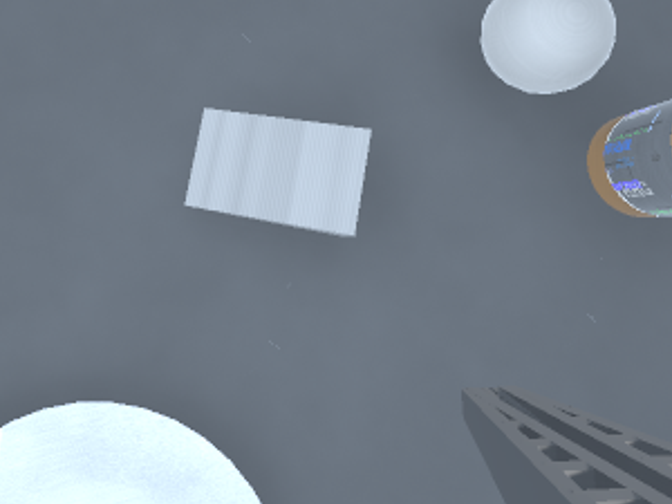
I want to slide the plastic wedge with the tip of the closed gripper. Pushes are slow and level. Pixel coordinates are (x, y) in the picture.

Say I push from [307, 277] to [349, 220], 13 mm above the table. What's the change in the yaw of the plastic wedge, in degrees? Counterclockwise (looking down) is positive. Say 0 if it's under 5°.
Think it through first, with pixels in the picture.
In the picture, it goes mostly up.
The center of mass is at [296, 173].
The push's line passes right of the center of mass.
Pushing up, right of the center of mass, turns it counterclockwise.
Answer: 14
